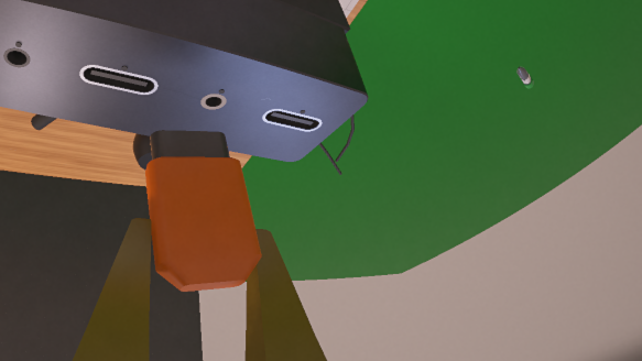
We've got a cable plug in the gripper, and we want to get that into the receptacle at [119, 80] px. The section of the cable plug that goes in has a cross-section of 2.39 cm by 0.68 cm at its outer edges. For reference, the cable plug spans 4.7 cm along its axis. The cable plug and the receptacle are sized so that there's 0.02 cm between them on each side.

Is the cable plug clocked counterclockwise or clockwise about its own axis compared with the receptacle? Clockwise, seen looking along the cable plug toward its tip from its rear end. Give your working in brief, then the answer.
Across its tip, its midline runs from [150, 135] to [224, 137]
Matched to the receptacle, that would run from [151, 132] to [222, 141]
So it's rolled about 9° counterclockwise
Final answer: counterclockwise
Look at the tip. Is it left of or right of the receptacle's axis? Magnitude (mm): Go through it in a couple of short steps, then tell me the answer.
Tip at [188, 136], receptacle at [119, 80]
Gap along the axis ≈ 19.8 mm
Pushed straight in, it lands at [185, 86]
Its miss has a component of 67.1 px right
Scale that way ≈ 3.02 px/mm
Offset = 67.1 / 3.02 = 22.2 mm
Final answer: 22.2 mm right
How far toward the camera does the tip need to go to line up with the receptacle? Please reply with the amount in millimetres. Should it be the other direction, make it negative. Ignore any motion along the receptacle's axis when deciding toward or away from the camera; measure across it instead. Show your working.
Tip at [188, 136], receptacle at [119, 80]
Gap along the axis ≈ 19.8 mm
Pushed straight in, it lands at [185, 86]
Its miss has a component of 5.7 px away from the camera
Scale that way ≈ 1.94 px/mm
Offset = 5.7 / 1.94 = 2.9 mm
Final answer: 2.9
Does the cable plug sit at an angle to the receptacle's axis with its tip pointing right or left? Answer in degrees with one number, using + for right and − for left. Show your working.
Tip at [188, 136]
30 mm back along its center line: [203, 226]
If it were straight, that would be at [192, 228]
The difference has a component of 10.2 px right
At about 3.64 px/mm, that's 10.2 / 3.64 = 2.8 mm
Its rear end leans asin(2.8 / 30) = 5° that way, so its tip points left
Final answer: -5
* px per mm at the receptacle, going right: 3.0
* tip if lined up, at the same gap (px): [115, 130]
